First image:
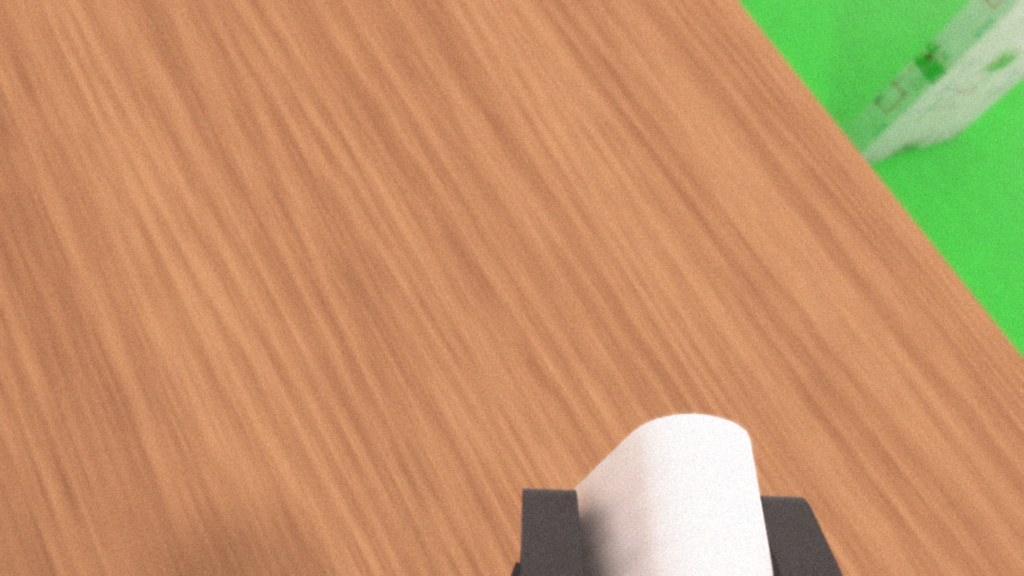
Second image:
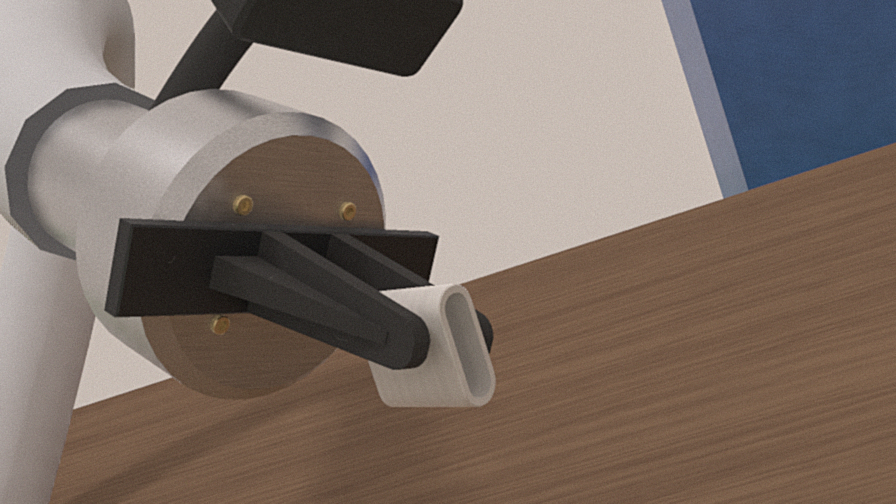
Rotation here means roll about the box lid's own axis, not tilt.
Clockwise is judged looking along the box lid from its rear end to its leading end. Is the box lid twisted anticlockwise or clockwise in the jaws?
clockwise
